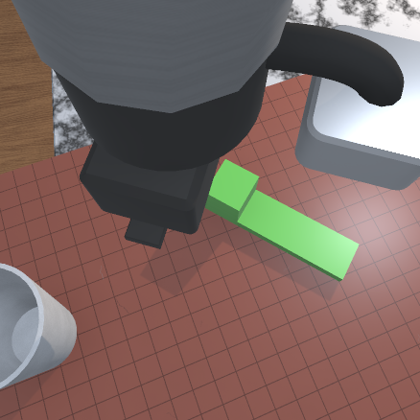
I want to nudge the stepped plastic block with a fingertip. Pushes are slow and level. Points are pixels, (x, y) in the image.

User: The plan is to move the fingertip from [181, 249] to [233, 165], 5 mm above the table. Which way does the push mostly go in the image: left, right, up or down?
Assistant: up

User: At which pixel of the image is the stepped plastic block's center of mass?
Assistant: [260, 211]

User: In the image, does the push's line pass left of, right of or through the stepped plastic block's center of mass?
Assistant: Left of it

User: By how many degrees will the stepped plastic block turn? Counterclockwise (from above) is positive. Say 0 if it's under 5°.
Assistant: -44
